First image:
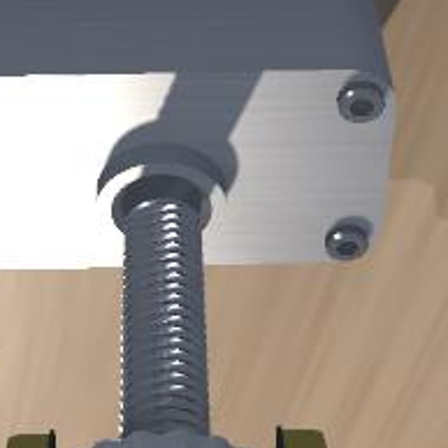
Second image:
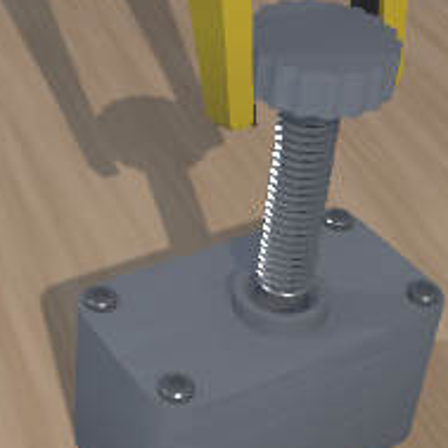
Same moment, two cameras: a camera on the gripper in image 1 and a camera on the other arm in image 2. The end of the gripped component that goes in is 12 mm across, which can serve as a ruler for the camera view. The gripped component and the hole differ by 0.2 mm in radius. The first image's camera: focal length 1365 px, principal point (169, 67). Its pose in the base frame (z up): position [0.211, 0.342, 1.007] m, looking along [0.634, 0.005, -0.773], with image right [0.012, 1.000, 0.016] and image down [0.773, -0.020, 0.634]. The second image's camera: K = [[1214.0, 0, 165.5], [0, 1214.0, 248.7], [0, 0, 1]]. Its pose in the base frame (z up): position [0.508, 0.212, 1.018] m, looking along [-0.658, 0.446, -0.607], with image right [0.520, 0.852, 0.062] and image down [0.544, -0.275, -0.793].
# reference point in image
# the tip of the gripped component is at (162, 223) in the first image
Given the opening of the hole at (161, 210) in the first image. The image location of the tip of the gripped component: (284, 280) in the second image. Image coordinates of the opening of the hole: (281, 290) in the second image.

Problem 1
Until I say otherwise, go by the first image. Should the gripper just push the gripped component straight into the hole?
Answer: Yes. It's lined up and straight, so push it straight in.
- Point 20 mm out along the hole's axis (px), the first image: (163, 312)
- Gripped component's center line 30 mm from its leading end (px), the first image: (164, 385)
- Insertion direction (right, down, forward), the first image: [-0.02, -0.63, 0.77]
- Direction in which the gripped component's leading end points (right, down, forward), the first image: [-0.01, -0.63, 0.77]
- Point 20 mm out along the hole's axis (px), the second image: (293, 211)
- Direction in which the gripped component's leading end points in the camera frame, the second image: [-0.06, 0.79, 0.61]
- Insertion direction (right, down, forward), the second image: [-0.06, 0.79, 0.61]
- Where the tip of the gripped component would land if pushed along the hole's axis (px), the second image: (282, 290)
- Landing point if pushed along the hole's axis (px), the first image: (162, 211)
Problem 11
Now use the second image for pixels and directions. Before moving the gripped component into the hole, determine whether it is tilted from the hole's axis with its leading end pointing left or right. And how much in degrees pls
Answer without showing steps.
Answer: 0°
